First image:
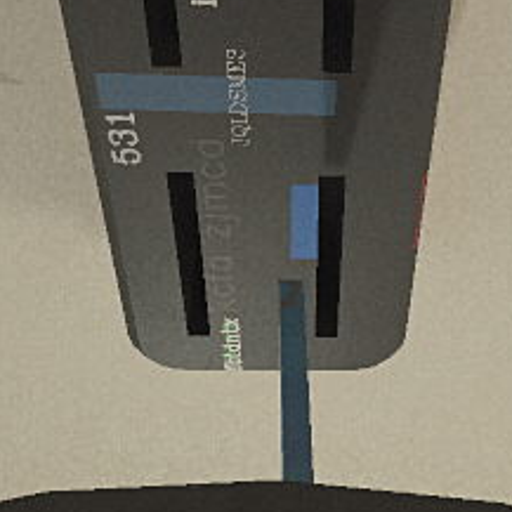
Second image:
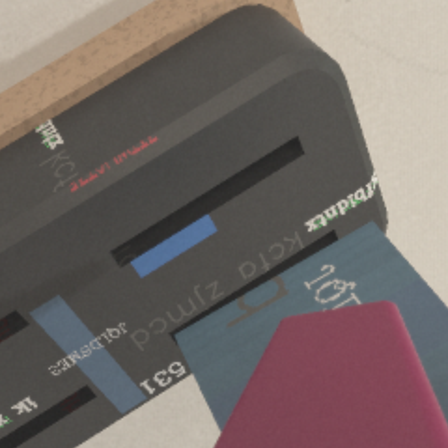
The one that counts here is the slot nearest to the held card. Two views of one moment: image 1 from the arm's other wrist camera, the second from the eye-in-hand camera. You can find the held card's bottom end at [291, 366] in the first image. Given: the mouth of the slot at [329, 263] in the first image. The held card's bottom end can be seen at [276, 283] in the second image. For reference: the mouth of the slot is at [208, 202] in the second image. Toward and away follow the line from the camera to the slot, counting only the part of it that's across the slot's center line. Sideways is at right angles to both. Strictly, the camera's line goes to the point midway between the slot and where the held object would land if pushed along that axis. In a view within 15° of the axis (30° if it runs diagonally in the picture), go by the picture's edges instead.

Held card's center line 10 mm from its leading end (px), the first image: [294, 452]
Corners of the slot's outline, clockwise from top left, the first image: [319, 175], [345, 175], [337, 337], [314, 336]
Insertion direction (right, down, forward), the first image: [-0.05, -0.75, 0.66]
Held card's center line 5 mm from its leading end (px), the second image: [294, 310]
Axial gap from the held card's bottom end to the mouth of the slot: 12.8 mm
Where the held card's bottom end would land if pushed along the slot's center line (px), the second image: [229, 222]
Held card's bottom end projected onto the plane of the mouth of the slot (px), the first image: [293, 269]

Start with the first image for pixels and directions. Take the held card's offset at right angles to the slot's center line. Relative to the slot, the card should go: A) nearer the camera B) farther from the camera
A

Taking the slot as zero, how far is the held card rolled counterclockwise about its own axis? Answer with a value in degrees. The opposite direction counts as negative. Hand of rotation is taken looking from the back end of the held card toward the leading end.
0

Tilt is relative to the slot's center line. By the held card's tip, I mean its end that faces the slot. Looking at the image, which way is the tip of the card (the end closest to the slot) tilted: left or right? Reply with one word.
left

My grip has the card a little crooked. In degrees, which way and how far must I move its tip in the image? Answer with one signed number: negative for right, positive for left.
-3°

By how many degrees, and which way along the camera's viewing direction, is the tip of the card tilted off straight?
3° away from the camera

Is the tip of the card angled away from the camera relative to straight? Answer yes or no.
yes

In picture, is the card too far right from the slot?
No

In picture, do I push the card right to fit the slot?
Yes

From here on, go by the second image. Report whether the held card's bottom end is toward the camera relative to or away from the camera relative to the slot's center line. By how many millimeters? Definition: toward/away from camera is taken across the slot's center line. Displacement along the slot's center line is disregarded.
Away, 3.8 mm
